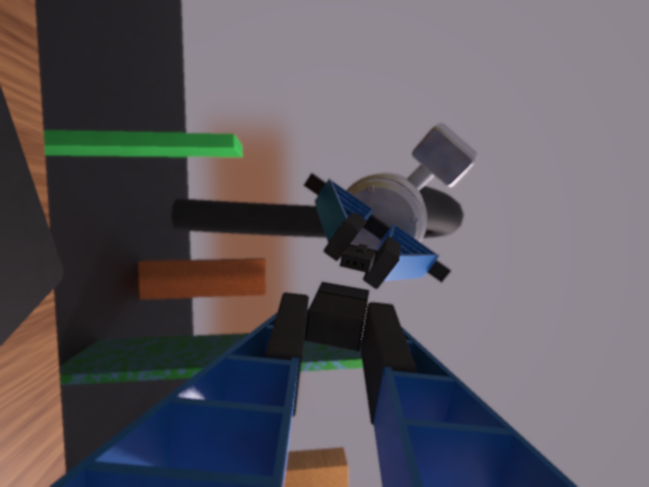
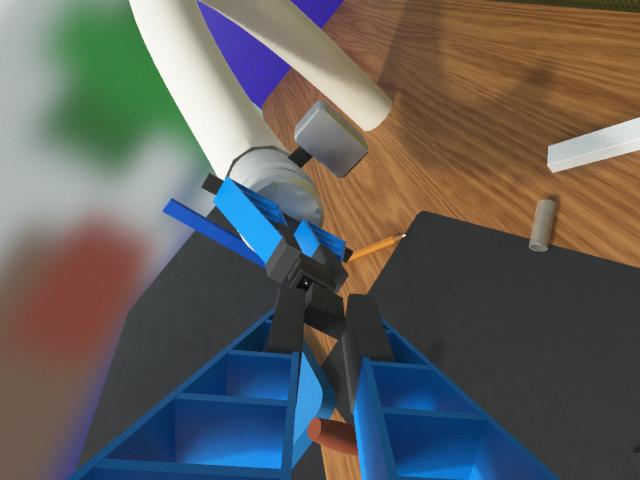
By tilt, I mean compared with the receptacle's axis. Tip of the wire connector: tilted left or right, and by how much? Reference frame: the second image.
Right by 6.3°

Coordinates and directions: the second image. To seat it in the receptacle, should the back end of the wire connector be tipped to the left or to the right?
right

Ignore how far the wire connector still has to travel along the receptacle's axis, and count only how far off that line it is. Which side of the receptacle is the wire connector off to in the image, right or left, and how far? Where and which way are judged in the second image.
Right, 4 mm

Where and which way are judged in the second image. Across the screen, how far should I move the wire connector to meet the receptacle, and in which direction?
4 mm to the left

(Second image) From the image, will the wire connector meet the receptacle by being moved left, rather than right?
Yes

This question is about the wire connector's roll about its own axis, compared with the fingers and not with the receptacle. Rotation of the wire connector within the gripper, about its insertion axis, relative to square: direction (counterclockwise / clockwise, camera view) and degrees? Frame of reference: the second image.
clockwise, 23.6°

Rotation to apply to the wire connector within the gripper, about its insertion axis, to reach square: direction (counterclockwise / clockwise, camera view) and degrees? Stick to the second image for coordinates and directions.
counterclockwise, 23.6°

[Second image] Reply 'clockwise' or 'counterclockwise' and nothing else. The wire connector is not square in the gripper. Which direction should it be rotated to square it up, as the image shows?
counterclockwise

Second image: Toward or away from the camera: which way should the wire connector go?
Away from the camera

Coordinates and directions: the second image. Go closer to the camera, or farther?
Farther.

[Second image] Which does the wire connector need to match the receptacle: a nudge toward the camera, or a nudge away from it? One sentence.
It needs a nudge away from the camera.
